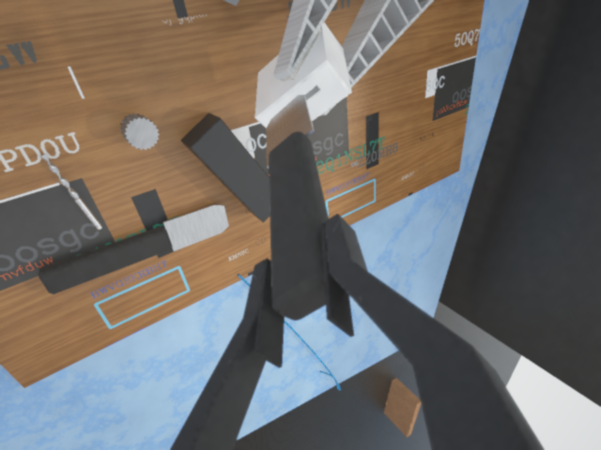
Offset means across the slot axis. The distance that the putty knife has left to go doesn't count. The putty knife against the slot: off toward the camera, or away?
toward the camera

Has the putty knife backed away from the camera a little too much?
No

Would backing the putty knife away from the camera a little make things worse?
No

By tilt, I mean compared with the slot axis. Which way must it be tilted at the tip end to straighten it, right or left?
right

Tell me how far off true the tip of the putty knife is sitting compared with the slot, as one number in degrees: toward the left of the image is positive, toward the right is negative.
3°

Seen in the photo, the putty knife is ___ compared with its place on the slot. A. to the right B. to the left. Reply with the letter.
B

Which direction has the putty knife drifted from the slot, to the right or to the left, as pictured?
It has drifted to the left.

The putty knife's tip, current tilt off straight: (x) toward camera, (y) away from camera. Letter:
y
